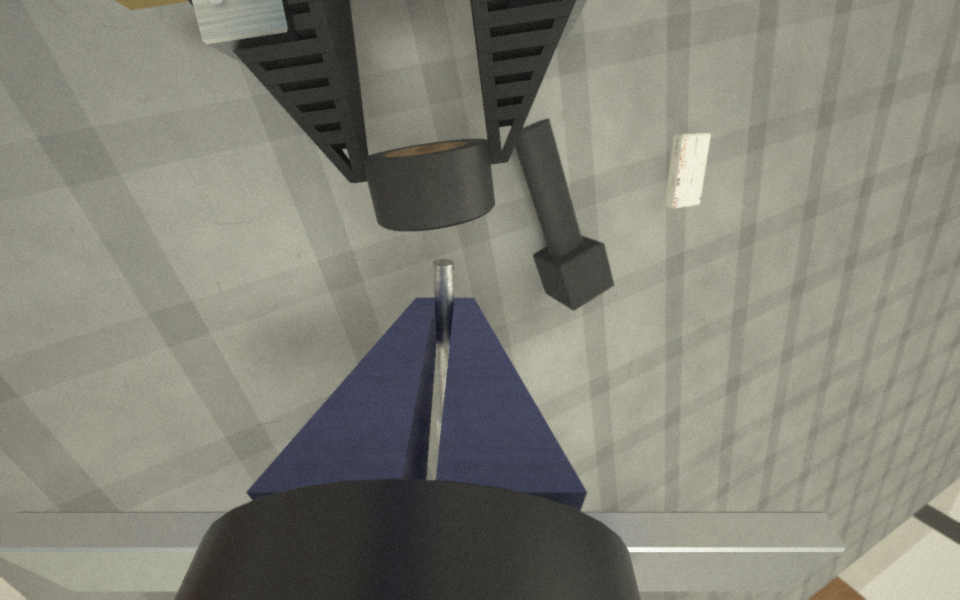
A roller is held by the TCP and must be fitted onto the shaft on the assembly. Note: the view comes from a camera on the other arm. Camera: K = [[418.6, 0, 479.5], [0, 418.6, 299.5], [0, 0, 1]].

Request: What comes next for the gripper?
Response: Tilt the roller's tail end 7° right, pivoting on its leading end. Shift the roller 1.0 mm right and 1.2 mm toward the camera. Then guide it straight on.
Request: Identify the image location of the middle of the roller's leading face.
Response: (436, 213)
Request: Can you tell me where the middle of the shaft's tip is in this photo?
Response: (443, 262)
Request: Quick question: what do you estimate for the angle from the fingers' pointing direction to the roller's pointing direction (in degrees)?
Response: 12°
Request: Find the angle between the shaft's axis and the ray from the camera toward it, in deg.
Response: 69°
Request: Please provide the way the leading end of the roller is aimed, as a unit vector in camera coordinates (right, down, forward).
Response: [0.13, 0.89, 0.44]
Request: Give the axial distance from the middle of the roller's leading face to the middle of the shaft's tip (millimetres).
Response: 12.6 mm
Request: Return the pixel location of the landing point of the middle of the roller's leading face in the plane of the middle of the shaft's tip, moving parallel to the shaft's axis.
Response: (439, 260)
